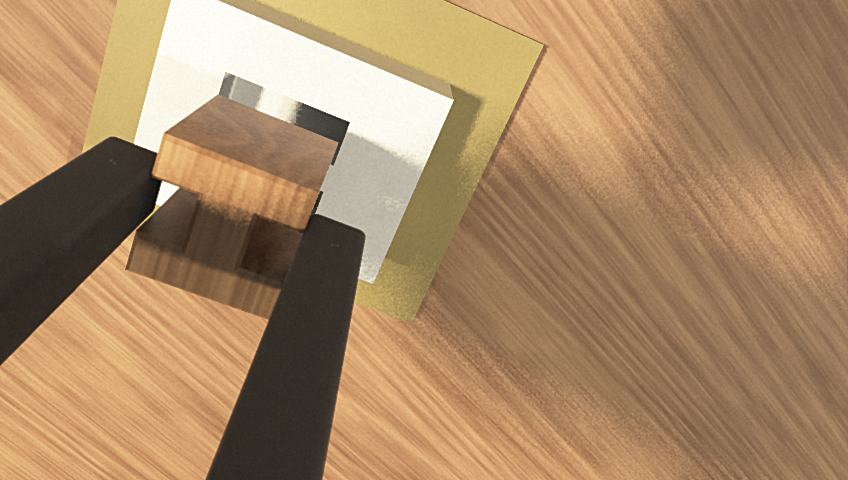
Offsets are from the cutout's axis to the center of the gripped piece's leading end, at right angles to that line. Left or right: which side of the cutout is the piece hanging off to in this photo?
right
